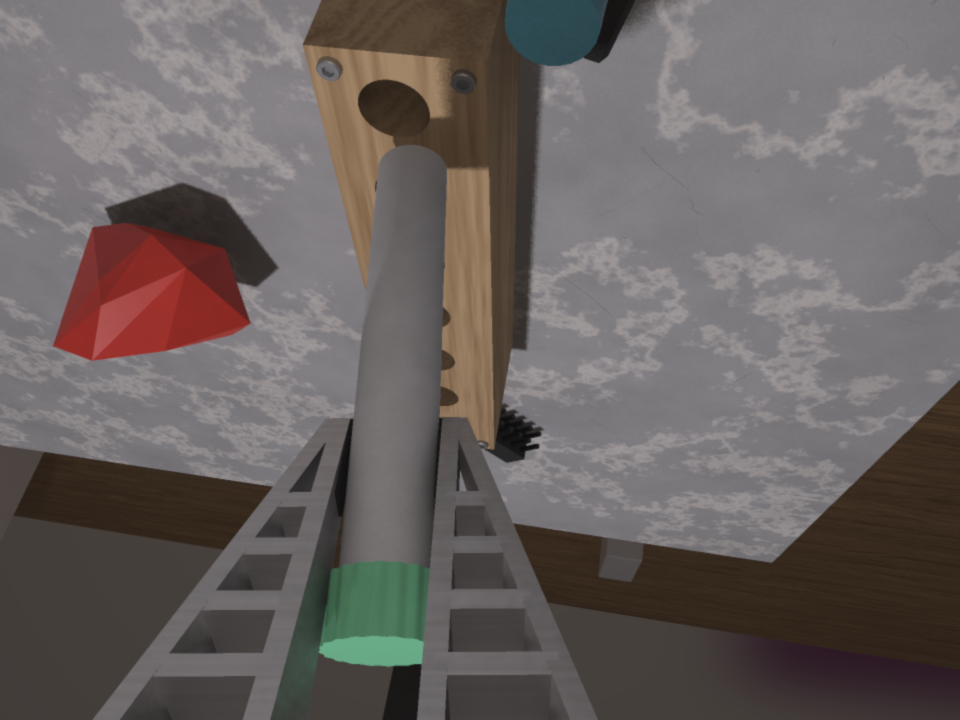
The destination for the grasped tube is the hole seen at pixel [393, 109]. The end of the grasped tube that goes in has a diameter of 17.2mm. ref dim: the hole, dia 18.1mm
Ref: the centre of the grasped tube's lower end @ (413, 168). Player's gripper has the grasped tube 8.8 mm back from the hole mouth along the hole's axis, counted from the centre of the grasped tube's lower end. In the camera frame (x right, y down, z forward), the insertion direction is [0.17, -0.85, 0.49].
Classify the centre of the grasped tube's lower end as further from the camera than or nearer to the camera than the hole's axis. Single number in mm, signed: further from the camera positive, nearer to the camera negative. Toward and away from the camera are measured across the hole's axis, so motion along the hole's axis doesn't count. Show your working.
Tip at (413, 168), hole at (393, 109)
Gap along the axis ≈ 8.8 mm
Pushed straight in, it lands at (420, 143)
Its miss has a component of 23.5 px further from the camera
Scale that way ≈ 2.86 px/mm
Offset = 23.5 / 2.86 = 8.2 mm
Answer: +8.2
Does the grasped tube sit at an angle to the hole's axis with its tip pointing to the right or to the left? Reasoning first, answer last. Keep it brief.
Tip at (413, 168)
50 mm back along its center line: (402, 330)
If it were straight, that would be at (365, 335)
The difference has a component of 33.0 px to the right
At about 4.61 px/mm, that's 33.0 / 4.61 = 7.2 mm
Its back end leans asin(7.2 / 50) = 8° that way, so its tip points to the left
Answer: left
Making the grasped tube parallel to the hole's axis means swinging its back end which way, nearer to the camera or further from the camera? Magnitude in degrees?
further, 6 degrees
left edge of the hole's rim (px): (358, 97)
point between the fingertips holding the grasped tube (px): (397, 429)
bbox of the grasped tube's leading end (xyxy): [382, 144, 443, 190]
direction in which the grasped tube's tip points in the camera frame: [0.00, -0.84, 0.55]
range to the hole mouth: 20.4 cm
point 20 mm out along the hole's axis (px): (375, 169)
